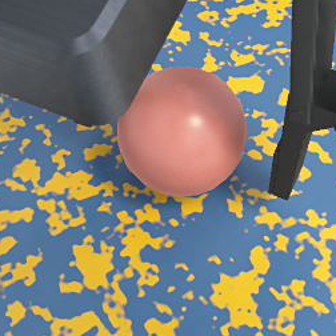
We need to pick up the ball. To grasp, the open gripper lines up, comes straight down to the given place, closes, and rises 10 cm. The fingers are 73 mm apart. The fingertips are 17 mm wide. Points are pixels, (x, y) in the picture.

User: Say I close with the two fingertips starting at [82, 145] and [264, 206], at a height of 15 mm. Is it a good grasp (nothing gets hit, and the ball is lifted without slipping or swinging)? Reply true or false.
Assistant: true
